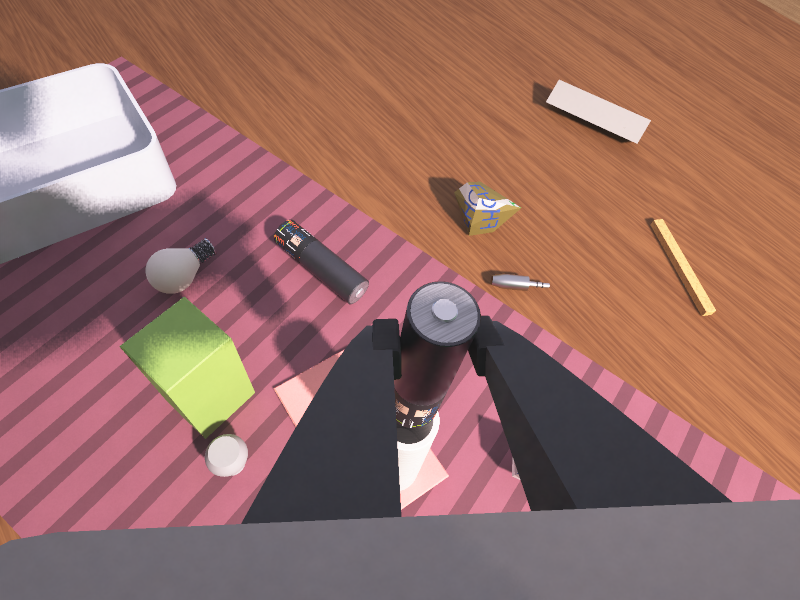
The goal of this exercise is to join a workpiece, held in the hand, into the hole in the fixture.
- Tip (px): (412, 402)
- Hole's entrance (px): (408, 418)
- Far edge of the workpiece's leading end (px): (418, 379)
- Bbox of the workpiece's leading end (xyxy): [386, 378, 437, 428]
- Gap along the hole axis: 21 mm
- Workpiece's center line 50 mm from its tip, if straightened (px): (430, 338)
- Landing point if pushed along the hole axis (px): (406, 422)
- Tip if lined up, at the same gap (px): (413, 399)

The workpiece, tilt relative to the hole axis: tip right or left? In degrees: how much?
Left, 1°

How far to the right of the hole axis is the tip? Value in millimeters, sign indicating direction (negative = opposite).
0

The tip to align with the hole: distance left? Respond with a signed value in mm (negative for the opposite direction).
0

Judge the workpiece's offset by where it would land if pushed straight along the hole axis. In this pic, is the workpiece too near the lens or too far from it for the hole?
Too near

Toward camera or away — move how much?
2 mm away from the camera.
